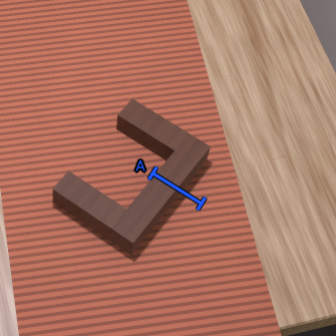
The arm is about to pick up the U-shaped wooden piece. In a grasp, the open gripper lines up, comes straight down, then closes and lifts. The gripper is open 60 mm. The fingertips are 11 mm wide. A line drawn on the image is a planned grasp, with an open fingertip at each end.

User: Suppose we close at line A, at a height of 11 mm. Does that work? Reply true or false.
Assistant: true
